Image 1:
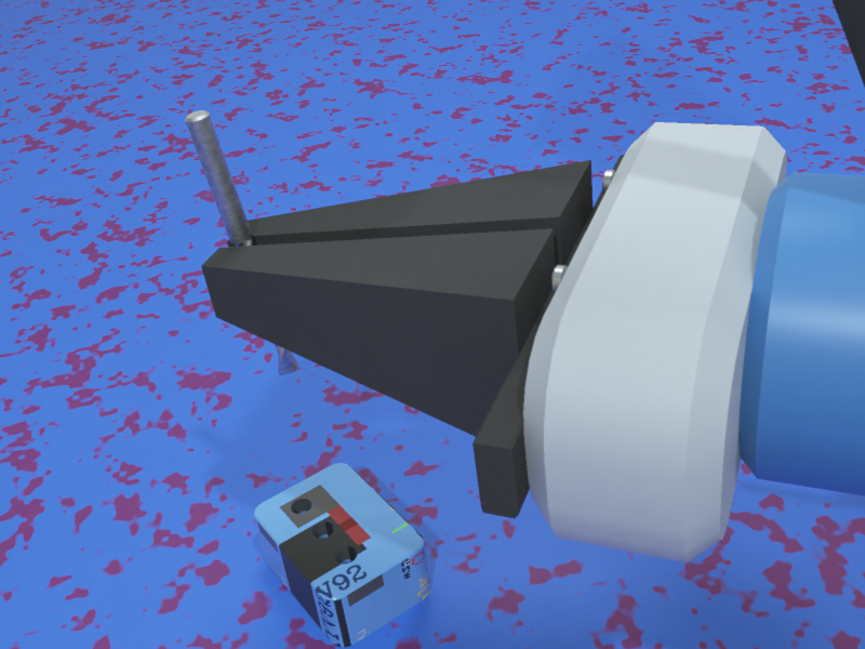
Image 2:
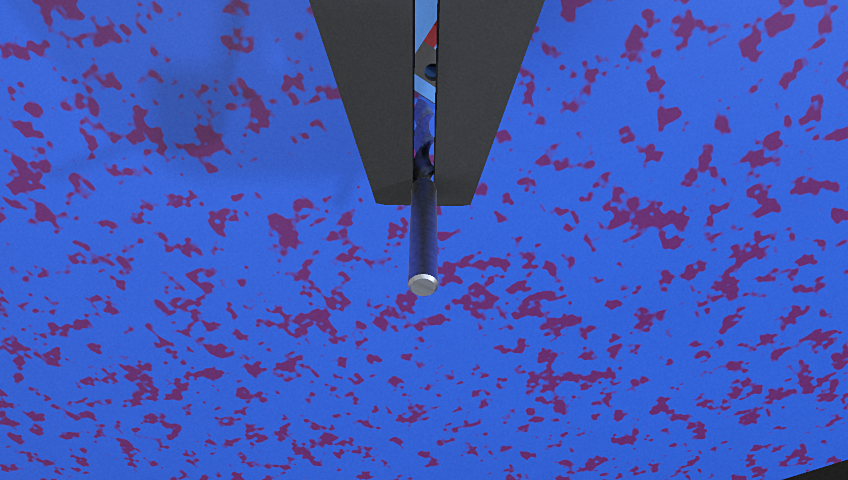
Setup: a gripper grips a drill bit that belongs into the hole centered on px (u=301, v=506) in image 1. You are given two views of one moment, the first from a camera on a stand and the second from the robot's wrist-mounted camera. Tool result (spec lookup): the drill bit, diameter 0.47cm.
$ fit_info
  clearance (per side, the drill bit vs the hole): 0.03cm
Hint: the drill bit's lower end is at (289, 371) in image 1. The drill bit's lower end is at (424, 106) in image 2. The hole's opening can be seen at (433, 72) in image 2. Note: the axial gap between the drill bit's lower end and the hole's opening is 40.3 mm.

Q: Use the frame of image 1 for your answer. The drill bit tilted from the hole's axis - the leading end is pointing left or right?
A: Right
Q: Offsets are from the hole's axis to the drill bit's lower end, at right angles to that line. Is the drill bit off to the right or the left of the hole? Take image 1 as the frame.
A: It's off to the right.
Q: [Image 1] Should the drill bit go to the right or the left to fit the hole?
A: It should go to the left.
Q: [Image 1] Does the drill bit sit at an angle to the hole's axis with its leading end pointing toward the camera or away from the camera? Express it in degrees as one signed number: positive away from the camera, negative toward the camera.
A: -4.2
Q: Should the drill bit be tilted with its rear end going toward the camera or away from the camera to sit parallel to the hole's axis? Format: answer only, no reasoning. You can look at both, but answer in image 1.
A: Toward
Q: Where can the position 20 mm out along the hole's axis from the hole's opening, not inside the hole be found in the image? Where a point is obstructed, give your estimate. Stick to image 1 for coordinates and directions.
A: (286, 444)
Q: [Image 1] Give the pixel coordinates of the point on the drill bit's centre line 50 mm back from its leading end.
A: (214, 165)
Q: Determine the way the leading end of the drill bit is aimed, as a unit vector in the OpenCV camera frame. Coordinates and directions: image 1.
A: [0.22, 0.82, 0.53]
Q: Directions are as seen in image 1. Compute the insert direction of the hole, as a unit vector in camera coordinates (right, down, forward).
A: [0.10, 0.81, 0.57]
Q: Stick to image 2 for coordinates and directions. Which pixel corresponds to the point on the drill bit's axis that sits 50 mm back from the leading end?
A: (423, 243)
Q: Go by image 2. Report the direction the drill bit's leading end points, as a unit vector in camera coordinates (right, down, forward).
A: [0.00, -0.64, 0.77]
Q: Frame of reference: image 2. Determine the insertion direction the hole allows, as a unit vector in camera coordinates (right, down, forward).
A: [0.01, -0.53, 0.85]
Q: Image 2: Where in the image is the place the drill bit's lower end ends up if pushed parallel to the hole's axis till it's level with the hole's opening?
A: (425, 60)
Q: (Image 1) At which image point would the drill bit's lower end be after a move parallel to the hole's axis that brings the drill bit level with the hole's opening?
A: (318, 502)
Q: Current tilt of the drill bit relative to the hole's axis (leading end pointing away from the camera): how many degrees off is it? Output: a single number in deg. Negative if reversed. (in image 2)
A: -7.4
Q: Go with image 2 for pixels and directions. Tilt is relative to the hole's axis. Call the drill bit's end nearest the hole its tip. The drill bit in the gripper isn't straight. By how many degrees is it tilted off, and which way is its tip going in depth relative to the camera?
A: 7.4°, tip toward the camera
